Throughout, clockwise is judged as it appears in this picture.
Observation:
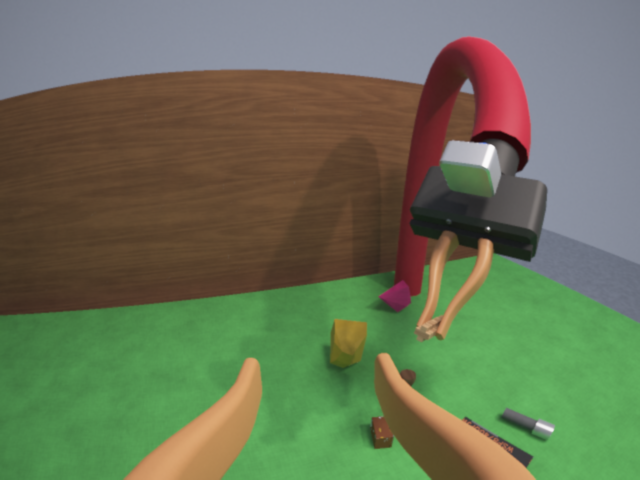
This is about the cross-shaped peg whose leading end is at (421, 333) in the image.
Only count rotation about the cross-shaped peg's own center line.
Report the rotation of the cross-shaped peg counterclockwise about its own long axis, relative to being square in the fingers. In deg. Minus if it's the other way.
-6
